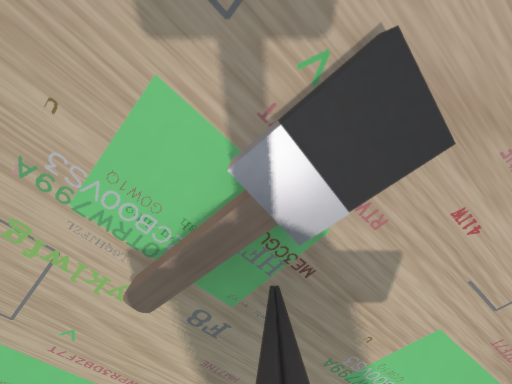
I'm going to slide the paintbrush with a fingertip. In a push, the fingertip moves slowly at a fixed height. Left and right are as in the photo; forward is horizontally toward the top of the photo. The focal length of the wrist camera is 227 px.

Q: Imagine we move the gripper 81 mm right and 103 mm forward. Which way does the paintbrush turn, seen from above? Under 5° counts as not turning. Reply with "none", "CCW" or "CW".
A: none

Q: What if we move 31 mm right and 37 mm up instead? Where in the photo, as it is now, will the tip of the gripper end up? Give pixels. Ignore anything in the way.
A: (355, 365)
